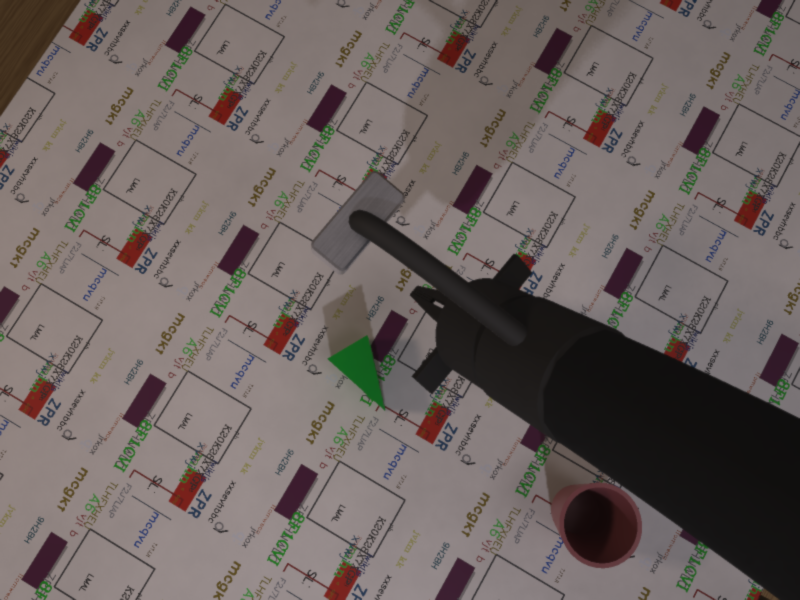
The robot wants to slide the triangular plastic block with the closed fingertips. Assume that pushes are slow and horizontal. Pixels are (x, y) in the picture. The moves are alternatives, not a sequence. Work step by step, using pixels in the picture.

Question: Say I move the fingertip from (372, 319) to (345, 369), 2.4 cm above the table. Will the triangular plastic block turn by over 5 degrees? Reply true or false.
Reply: Center of mass: (360, 369)
Looking along the push, its line passes 1.1 cm right of the center of mass.
Pushing on the right turns it counterclockwise.
Answer: true

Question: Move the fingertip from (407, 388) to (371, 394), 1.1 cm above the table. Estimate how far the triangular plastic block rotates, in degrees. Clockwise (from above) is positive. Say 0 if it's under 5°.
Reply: Center of mass: (360, 369)
Looking along the push, its line passes 2.2 cm left of the center of mass.
Pushing on the left turns it clockwise.
Answer: 20

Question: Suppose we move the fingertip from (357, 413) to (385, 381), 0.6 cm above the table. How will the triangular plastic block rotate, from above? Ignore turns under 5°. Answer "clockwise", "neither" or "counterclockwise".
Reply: Center of mass: (360, 369)
Looking along the push, its line passes 2.2 cm right of the center of mass.
Pushing on the right turns it counterclockwise.
Answer: counterclockwise

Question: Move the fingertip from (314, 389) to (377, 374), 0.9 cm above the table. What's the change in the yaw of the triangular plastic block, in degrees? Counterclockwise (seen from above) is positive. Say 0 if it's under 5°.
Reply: Center of mass: (360, 369)
Looking along the push, its line passes 0.7 cm right of the center of mass.
Pushing on the right turns it counterclockwise.
Answer: 38

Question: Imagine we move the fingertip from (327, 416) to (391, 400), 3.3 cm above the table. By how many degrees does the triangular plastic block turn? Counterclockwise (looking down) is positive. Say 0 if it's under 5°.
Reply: Center of mass: (360, 369)
Looking along the push, its line passes 3.2 cm right of the center of mass.
Pushing on the right turns it counterclockwise.
Answer: 19
